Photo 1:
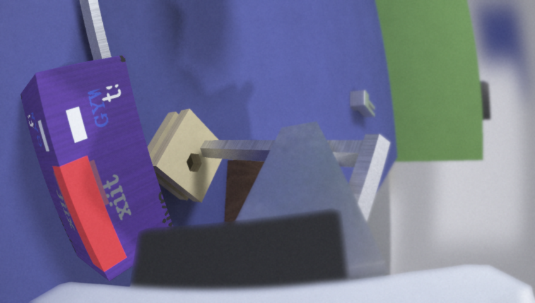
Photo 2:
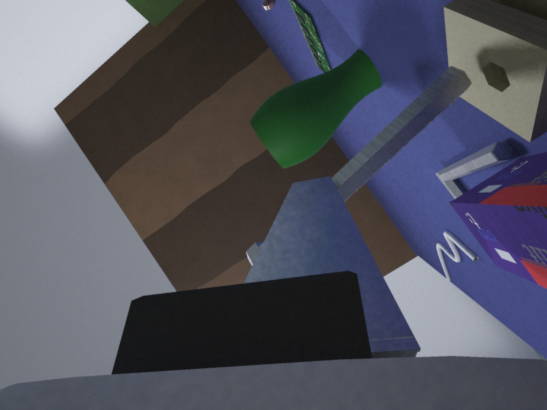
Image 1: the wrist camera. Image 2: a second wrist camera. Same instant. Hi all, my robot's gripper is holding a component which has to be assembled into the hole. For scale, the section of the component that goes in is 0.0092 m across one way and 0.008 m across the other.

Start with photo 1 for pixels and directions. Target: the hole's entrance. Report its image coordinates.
(194, 162)
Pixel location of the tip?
(207, 149)
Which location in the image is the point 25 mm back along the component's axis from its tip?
(241, 150)
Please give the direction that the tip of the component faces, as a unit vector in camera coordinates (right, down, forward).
[-0.72, -0.02, 0.69]
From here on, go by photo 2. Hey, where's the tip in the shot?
(460, 76)
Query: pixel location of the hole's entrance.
(495, 76)
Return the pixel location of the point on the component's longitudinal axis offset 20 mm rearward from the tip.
(407, 125)
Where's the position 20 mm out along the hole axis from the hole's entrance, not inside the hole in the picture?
(431, 121)
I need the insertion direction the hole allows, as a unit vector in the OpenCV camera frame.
[0.81, -0.56, -0.18]
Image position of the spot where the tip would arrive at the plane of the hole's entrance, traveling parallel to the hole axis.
(475, 66)
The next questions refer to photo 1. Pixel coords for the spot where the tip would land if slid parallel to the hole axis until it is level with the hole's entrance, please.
(200, 149)
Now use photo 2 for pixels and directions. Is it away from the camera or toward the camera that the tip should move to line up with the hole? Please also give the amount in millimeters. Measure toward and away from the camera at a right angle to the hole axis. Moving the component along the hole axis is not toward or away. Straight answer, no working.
toward, 5.0 mm
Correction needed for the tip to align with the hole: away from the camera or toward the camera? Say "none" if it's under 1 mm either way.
toward
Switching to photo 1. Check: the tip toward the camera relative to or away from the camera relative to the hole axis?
away
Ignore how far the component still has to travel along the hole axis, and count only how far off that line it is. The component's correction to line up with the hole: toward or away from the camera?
Toward
